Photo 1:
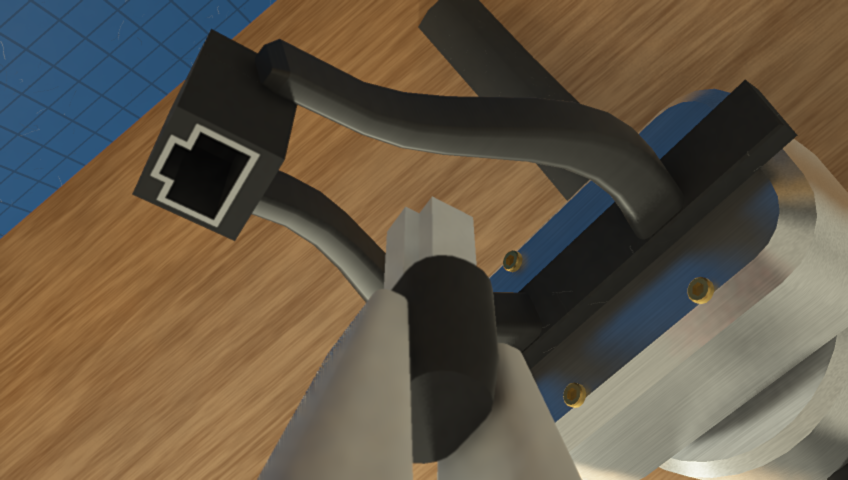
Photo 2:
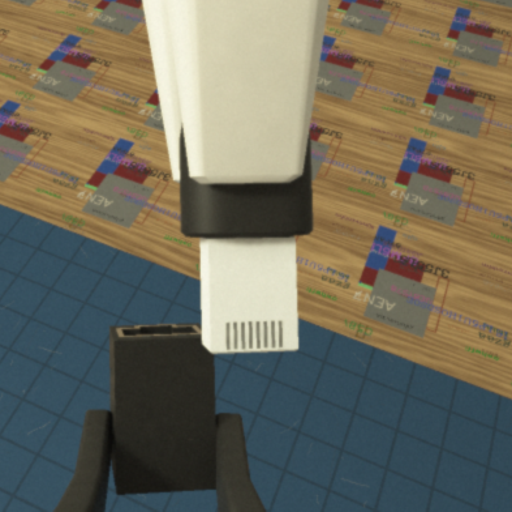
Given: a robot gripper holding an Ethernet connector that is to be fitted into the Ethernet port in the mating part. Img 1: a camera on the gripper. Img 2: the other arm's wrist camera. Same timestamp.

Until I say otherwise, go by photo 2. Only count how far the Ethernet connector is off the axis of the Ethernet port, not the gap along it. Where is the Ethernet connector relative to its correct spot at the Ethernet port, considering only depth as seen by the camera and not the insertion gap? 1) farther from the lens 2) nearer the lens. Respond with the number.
2

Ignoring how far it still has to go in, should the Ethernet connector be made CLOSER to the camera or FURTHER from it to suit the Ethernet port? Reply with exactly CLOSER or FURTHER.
FURTHER

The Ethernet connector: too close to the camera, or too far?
Too close

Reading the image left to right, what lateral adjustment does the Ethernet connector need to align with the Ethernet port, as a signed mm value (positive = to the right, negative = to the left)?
-13.4 mm

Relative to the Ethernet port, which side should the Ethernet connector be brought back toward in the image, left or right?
Left
